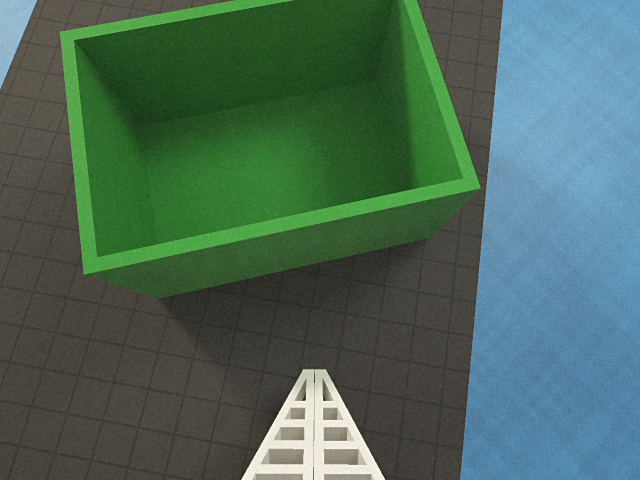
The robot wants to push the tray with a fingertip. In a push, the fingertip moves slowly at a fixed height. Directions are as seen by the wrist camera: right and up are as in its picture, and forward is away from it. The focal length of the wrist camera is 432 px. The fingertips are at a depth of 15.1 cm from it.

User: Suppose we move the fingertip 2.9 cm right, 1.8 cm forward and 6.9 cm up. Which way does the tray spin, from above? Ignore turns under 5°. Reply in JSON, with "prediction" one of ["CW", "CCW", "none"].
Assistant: {"prediction": "CCW"}

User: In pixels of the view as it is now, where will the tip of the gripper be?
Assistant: (390, 184)
